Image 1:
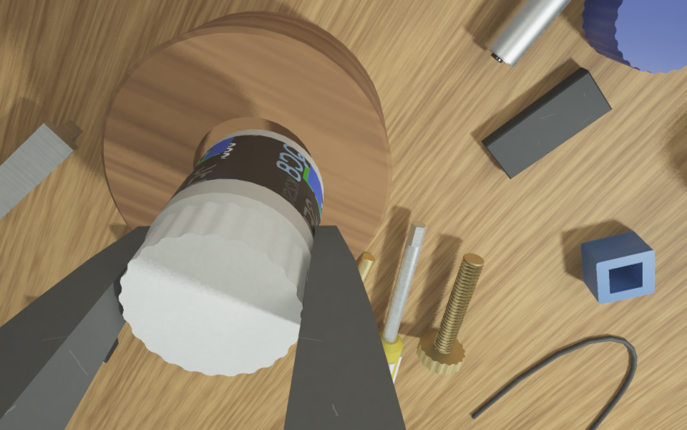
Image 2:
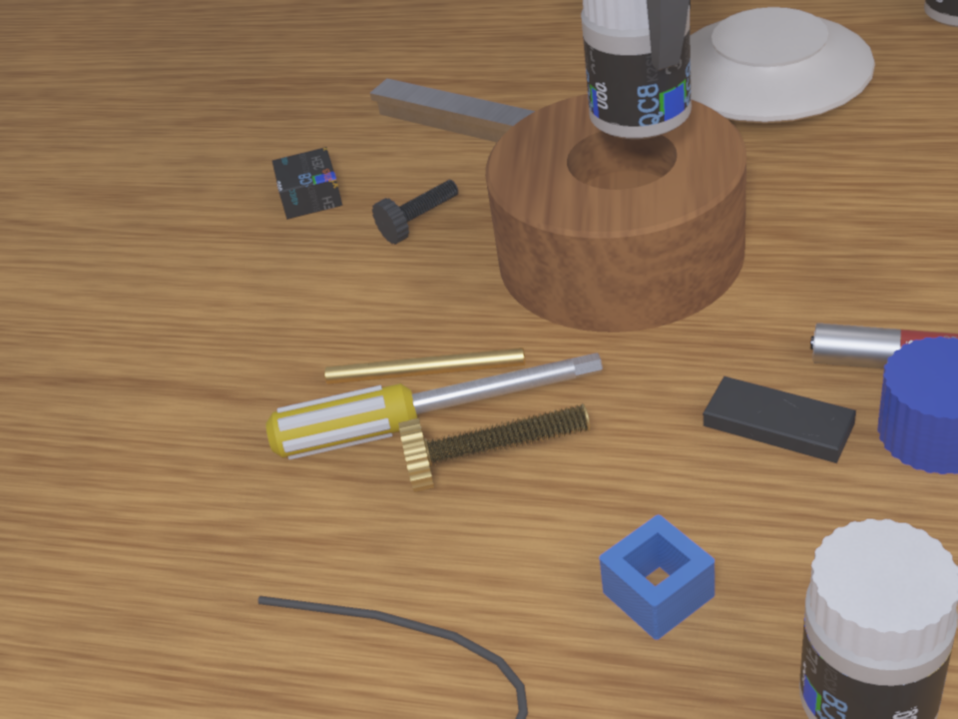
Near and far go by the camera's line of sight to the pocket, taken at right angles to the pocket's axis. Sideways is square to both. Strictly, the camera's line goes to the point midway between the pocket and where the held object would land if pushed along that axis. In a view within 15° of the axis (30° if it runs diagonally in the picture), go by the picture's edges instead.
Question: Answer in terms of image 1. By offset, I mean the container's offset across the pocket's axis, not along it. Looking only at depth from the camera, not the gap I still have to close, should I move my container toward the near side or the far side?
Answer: Toward the far side.
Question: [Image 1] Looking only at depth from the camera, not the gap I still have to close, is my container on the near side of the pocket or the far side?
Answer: It's on the near side.
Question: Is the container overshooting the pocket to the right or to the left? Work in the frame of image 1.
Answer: right
